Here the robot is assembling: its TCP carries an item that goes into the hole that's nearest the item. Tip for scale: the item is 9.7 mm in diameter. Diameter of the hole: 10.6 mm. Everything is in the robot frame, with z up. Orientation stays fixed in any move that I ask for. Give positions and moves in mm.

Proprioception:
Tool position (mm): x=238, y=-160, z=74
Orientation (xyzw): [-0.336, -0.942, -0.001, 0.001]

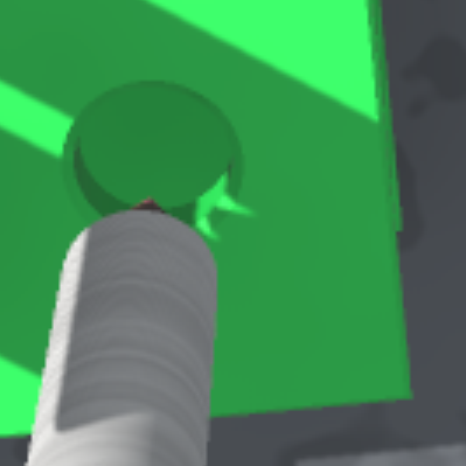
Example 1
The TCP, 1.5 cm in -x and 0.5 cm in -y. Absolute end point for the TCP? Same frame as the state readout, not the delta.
x=223, y=-165, z=74
